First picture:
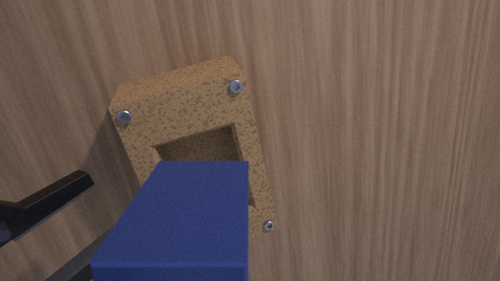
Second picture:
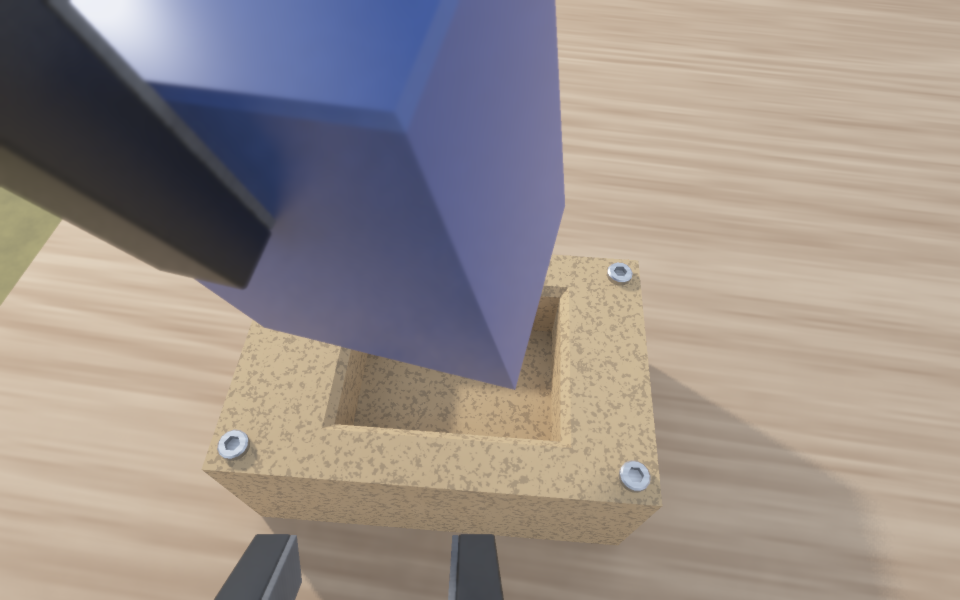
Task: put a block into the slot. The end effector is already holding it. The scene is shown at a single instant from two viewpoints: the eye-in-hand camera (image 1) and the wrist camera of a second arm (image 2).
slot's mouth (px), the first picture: (206, 180)
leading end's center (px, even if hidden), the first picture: (206, 213)
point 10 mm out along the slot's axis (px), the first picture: (209, 190)
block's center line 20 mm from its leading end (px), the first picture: (200, 240)
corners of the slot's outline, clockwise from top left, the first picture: (154, 148), (231, 126), (252, 207), (185, 228)
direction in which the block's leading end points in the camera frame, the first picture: [0.00, -0.30, 0.95]
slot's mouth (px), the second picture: (455, 352)
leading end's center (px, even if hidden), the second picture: (415, 268)
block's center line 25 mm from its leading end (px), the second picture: (370, 192)
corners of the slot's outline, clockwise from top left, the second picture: (364, 279), (561, 293), (561, 438), (332, 420)
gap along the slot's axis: 36.4 mm
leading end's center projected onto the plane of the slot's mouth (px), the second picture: (427, 359)
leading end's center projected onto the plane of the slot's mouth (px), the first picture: (199, 171)
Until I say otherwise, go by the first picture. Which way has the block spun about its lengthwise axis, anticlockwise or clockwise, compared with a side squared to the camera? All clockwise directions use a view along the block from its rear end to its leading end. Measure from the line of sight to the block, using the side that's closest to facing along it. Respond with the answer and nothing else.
anticlockwise
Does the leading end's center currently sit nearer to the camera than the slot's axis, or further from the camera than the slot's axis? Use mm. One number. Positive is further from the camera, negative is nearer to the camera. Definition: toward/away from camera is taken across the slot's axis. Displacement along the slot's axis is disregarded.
-6.0
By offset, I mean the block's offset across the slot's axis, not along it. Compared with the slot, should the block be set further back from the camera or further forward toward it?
Further back
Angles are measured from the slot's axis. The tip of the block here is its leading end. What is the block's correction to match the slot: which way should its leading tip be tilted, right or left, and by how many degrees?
Left, 12 degrees
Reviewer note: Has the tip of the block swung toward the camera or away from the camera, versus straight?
The tip has swung 8° away from the camera.
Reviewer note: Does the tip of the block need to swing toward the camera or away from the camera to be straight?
The tip needs to swing 8° toward the camera.
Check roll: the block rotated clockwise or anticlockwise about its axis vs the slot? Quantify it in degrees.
13° clockwise
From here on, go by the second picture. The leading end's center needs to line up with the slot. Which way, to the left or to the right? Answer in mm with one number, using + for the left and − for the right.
-6.7
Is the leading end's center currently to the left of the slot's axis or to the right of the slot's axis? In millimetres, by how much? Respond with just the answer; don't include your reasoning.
6.7 mm left
